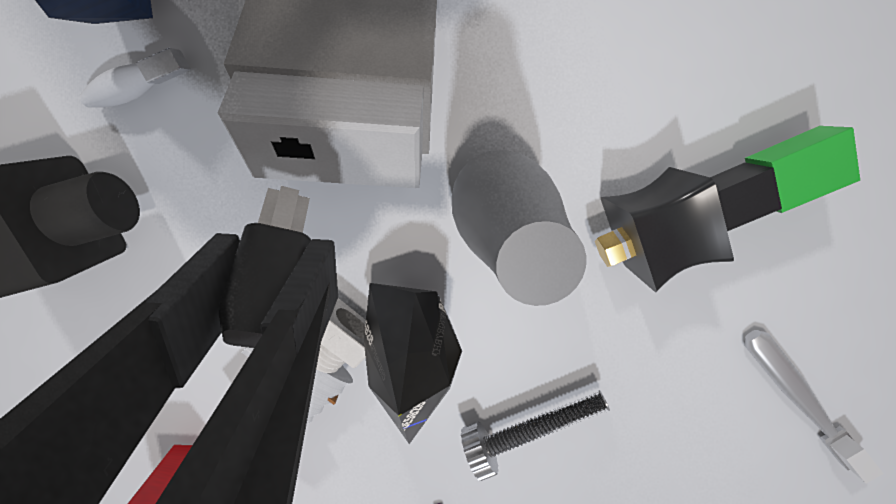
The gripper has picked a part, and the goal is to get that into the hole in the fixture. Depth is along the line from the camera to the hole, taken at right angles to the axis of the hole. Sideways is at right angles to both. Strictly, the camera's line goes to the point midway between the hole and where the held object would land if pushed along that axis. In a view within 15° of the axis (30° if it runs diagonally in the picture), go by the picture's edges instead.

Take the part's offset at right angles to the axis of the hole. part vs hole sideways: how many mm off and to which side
2.1 mm, right
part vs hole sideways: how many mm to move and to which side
2.1 mm, left
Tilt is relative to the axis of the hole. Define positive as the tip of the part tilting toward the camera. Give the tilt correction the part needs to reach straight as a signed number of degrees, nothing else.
9
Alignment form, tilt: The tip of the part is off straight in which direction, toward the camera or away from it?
The tip is off straight by 9° away from the camera.
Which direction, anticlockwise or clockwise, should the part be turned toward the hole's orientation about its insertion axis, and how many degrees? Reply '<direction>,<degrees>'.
anticlockwise,21
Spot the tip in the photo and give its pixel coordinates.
(288, 199)
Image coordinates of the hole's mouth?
(293, 150)
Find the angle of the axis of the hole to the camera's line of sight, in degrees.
52 degrees
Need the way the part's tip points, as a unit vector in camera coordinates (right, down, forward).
[-0.04, -0.81, 0.58]
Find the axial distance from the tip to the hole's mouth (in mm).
17.9 mm
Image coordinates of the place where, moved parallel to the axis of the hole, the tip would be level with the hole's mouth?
(300, 153)
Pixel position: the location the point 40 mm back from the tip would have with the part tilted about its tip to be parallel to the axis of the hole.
(253, 330)
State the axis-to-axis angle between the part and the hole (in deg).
9 degrees
